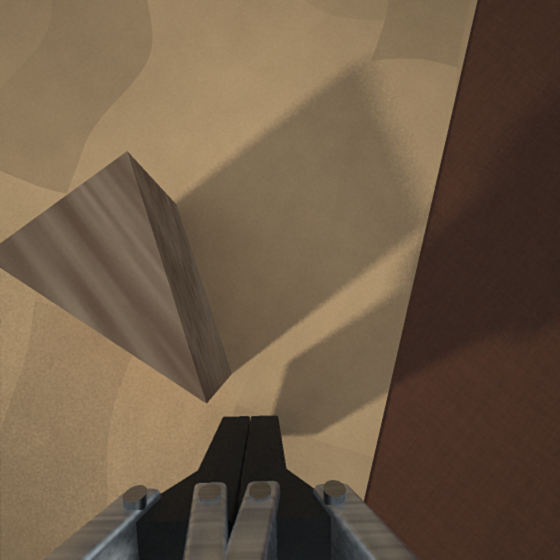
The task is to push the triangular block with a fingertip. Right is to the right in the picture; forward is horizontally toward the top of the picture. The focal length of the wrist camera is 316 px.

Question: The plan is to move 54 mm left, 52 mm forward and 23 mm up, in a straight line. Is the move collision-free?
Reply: No.

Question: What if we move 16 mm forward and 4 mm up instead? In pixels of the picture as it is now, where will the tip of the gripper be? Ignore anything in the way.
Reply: (250, 395)
